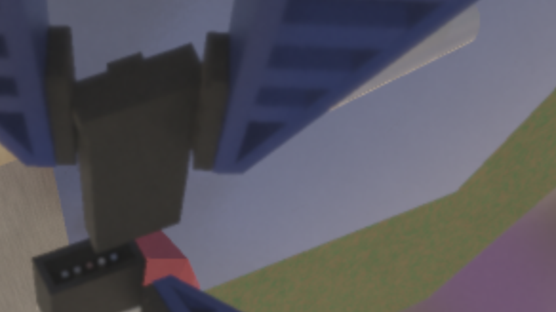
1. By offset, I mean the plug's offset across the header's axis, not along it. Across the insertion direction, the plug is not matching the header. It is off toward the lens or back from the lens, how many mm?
Back from the lens, 3.0 mm.
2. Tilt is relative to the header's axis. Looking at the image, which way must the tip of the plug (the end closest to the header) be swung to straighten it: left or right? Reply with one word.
left
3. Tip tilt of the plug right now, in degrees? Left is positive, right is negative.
-2°
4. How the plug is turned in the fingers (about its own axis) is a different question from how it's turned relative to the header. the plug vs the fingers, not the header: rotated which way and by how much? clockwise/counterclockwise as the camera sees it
counterclockwise, 24°
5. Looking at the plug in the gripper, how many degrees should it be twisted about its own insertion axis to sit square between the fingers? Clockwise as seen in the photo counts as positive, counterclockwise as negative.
24°
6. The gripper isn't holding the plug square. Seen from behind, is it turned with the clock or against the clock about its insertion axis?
It's turned against the clock.
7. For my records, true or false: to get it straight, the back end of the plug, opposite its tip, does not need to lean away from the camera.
False
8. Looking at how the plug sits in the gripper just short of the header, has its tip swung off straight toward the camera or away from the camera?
Its tip has swung 9° away from the camera.
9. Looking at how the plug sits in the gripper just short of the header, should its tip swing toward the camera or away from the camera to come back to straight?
Its tip should swing 9° toward the camera.
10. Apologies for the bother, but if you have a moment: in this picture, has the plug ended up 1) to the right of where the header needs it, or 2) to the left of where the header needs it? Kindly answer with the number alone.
1
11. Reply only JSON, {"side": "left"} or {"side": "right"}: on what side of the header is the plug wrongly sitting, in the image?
{"side": "right"}
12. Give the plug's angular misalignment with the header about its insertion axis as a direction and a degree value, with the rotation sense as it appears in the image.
clockwise 3 deg
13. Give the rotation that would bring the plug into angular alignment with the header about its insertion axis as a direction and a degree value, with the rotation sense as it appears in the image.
anticlockwise 3 deg
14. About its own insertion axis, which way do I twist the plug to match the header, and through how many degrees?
Counterclockwise, through 3 degrees.
